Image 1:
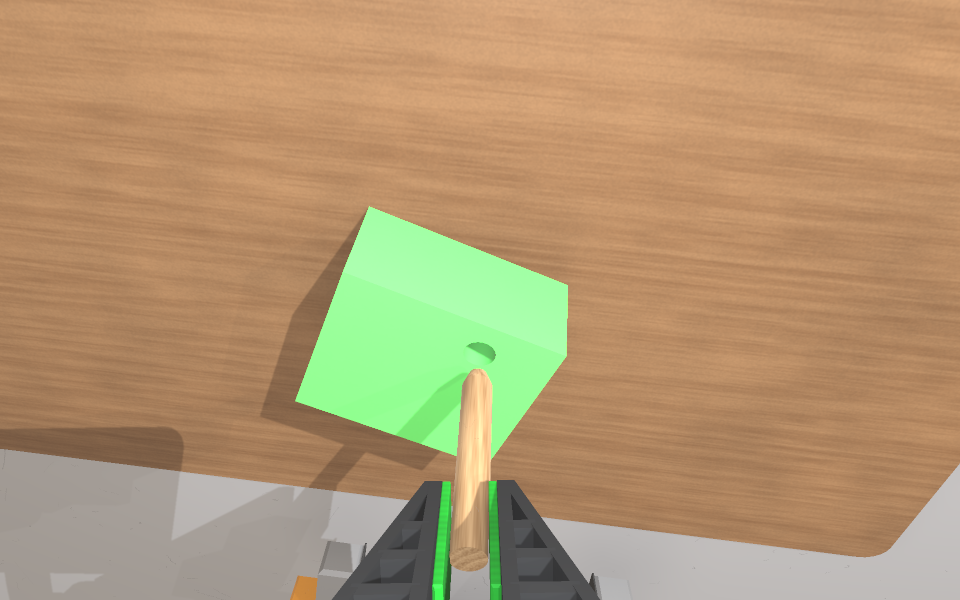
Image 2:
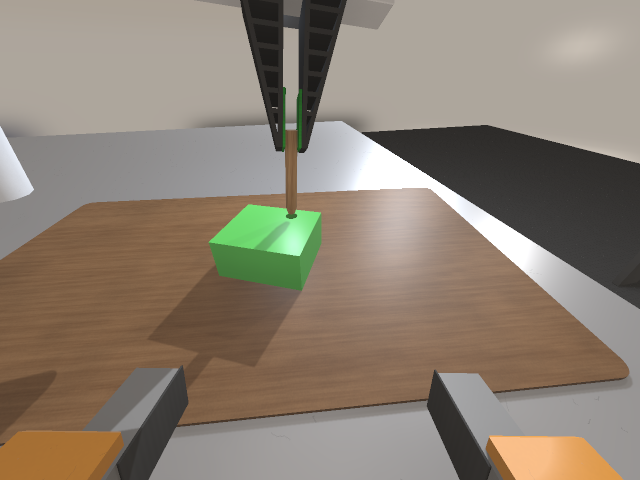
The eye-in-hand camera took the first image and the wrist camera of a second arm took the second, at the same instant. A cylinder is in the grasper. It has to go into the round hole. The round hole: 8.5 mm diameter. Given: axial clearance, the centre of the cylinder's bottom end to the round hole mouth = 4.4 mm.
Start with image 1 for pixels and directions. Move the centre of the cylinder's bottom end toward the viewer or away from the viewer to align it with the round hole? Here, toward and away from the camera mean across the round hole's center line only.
Toward
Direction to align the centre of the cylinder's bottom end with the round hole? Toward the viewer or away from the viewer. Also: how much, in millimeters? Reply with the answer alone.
Toward, 3.4 mm
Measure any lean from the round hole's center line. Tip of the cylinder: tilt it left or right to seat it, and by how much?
Right by 4°
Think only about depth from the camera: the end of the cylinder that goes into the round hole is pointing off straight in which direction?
Away from the camera
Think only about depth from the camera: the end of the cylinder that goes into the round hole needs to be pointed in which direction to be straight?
Toward the camera
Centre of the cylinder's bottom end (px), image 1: (477, 375)
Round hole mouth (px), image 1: (479, 354)
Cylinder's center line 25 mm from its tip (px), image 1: (474, 446)
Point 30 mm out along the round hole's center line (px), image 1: (465, 447)
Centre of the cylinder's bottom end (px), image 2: (291, 213)
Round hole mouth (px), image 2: (291, 215)
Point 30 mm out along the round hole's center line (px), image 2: (288, 176)
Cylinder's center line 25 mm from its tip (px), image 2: (291, 178)
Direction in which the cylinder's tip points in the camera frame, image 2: [-0.05, 0.88, 0.46]
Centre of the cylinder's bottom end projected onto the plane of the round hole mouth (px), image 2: (291, 218)
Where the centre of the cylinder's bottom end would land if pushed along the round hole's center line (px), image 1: (479, 363)
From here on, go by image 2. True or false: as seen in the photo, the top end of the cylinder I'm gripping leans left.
False
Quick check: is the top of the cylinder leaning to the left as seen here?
No.
